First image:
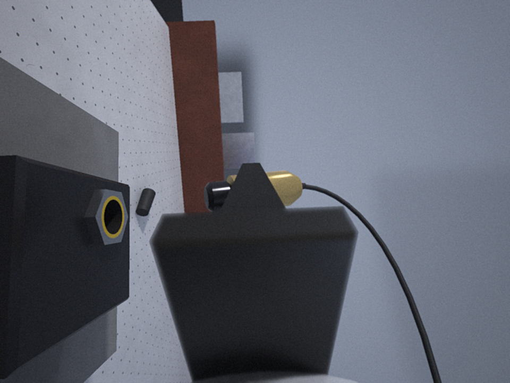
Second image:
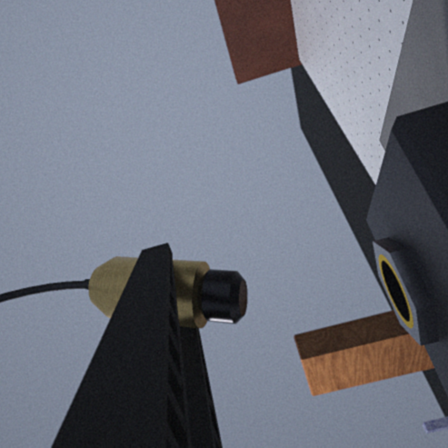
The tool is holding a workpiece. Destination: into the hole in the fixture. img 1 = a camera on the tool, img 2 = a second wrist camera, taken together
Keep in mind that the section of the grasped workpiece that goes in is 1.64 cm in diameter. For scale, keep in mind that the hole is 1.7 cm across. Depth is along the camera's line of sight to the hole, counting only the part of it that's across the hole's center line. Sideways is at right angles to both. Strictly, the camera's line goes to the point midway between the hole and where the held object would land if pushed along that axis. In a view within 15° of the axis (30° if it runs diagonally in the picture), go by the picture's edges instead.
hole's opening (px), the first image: x=113, y=216
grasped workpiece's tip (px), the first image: x=206, y=198
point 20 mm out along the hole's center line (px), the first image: x=154, y=215
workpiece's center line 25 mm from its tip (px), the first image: x=250, y=192
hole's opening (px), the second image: x=395, y=290
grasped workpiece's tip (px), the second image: x=243, y=297
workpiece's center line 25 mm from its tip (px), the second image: x=173, y=291
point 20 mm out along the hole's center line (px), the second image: x=326, y=307
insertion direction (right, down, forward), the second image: [0.95, -0.30, -0.11]
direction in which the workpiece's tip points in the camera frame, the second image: [0.92, -0.07, -0.38]
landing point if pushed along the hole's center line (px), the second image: x=376, y=262
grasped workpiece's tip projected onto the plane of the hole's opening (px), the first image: x=124, y=201
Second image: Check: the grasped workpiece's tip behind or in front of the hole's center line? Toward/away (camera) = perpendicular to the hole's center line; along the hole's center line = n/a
behind
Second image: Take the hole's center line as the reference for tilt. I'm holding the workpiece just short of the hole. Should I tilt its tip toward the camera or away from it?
Away from the camera.
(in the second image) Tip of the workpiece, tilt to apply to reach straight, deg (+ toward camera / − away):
-10°
